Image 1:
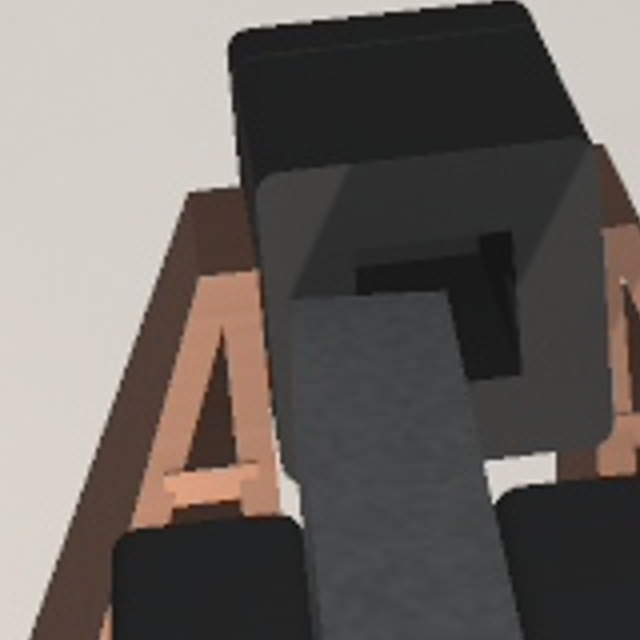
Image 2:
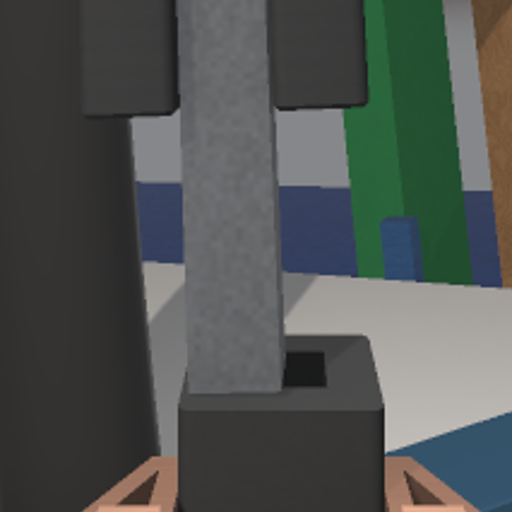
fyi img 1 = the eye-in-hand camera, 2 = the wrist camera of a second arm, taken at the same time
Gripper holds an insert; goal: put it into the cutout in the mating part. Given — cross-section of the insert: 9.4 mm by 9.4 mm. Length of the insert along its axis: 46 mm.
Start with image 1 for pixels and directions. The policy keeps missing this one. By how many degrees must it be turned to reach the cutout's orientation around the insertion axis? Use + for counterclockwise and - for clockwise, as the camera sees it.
3°
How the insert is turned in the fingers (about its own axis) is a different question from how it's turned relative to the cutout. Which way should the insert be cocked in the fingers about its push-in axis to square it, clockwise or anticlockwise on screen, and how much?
anticlockwise, 3°
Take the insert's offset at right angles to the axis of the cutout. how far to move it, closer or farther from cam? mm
closer, 2.0 mm
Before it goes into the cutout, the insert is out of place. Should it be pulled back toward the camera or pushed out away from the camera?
Pulled back
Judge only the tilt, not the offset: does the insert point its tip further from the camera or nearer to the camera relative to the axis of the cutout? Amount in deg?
2 deg further
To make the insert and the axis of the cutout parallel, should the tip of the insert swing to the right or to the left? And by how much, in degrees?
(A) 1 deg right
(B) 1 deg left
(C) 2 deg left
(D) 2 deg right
C
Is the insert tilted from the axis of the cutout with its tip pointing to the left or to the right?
right
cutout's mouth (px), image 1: (438, 313)
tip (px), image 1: (369, 367)
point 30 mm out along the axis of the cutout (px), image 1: (513, 555)
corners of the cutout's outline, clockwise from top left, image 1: (353, 249), (512, 230), (522, 375), (365, 395)
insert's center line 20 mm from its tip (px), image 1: (393, 519)
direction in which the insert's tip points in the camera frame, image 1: [-0.11, -0.28, 0.95]
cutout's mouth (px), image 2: (281, 368)
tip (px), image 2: (239, 375)
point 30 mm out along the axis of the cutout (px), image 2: (281, 86)
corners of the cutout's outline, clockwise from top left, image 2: (238, 351), (323, 351), (327, 387), (234, 387)
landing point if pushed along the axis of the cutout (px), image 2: (239, 379)
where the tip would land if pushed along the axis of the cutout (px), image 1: (368, 364)
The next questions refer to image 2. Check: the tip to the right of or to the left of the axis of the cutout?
left
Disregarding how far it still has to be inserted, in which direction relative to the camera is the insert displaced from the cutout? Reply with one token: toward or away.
toward
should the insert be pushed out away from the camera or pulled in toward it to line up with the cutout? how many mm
pushed out away from the camera, 2.7 mm
